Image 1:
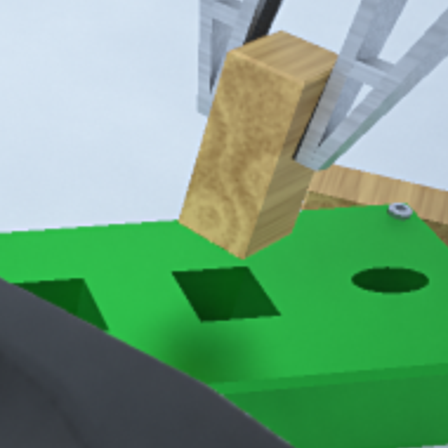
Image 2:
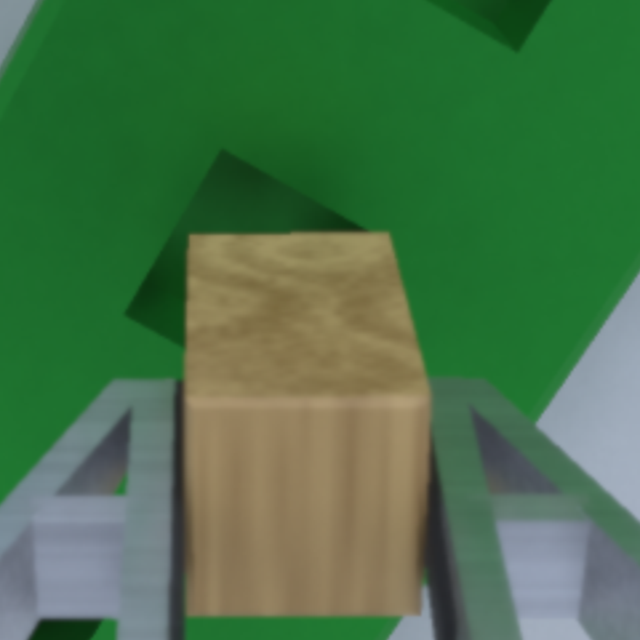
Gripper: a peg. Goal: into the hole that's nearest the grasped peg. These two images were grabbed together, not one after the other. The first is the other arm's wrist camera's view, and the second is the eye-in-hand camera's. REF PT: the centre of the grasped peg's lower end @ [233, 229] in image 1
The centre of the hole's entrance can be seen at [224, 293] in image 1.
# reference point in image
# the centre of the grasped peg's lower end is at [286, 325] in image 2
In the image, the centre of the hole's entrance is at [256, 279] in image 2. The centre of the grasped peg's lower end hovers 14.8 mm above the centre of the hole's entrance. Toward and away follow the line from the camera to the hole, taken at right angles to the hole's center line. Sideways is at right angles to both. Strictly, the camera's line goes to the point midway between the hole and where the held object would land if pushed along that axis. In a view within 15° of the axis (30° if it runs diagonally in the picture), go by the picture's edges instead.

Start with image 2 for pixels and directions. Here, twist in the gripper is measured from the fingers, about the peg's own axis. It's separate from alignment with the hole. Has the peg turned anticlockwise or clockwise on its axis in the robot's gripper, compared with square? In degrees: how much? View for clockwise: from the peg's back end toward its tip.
0 degrees
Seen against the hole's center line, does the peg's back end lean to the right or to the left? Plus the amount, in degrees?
Left, 1 degree
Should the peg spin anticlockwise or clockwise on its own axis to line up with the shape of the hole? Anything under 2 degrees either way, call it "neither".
Clockwise
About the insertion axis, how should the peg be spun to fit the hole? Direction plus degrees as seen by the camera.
CW 30°
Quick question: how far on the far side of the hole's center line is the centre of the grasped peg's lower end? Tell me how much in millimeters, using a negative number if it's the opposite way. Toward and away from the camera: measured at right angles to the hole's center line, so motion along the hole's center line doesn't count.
-0.2
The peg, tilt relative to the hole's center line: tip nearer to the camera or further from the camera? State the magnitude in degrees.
Nearer, 2 degrees
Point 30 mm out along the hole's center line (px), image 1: [263, 165]
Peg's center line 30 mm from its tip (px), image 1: [280, 88]
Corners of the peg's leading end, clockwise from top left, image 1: [181, 224], [226, 201], [286, 234], [241, 259]
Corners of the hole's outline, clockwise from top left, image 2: [221, 148], [392, 244], [289, 405], [122, 314]
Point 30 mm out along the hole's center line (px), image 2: [271, 394]
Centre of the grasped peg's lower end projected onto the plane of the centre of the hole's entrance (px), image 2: [278, 274]
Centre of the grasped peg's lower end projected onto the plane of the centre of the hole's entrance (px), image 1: [215, 289]
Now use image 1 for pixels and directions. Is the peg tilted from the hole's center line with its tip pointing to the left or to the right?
Left
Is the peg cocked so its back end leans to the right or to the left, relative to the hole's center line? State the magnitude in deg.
Right, 2 degrees
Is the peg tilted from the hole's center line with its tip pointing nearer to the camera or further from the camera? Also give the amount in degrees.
Nearer, 1 degree
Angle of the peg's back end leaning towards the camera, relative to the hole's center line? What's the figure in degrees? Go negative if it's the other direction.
-1
